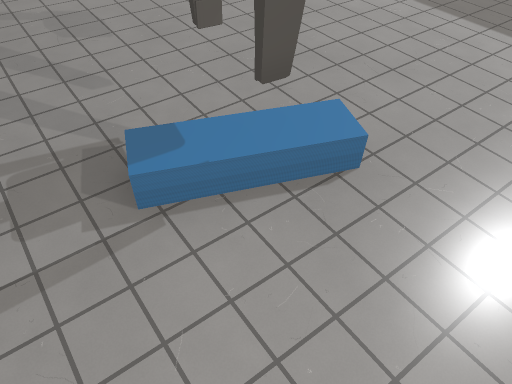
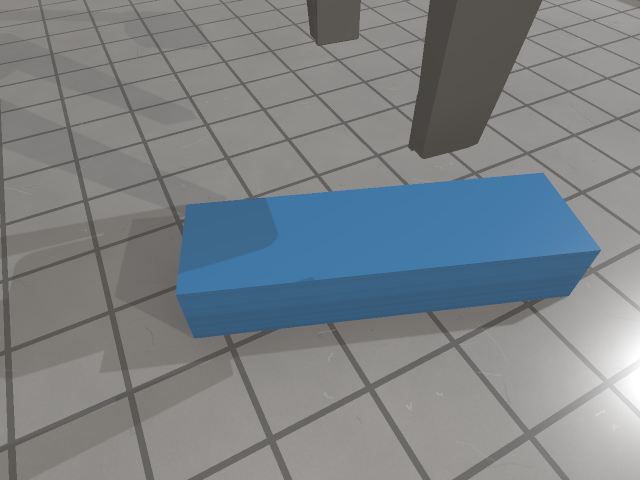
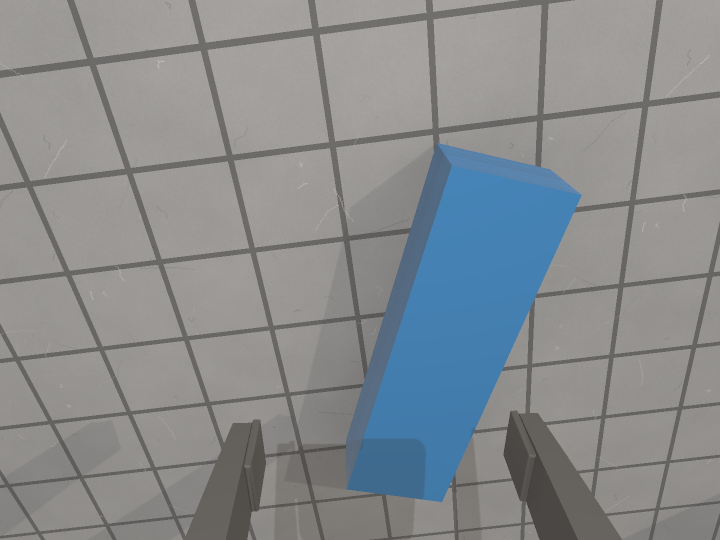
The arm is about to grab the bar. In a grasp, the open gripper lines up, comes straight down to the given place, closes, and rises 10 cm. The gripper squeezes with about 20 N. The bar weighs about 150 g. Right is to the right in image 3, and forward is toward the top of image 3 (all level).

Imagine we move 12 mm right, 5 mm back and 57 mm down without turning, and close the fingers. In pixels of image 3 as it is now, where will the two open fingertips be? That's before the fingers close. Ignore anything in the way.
(313, 338) and (492, 332)

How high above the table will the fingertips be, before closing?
11 mm

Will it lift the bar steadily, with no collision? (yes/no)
no
